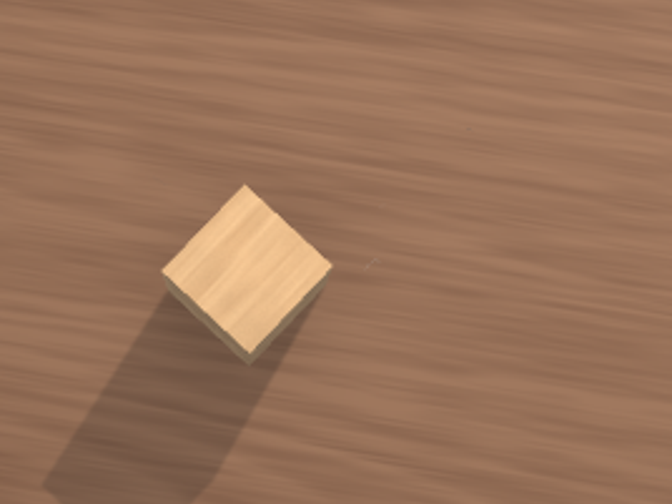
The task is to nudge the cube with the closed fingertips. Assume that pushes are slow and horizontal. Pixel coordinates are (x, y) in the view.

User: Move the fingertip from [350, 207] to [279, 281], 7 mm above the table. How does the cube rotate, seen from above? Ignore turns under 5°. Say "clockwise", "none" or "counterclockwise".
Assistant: clockwise
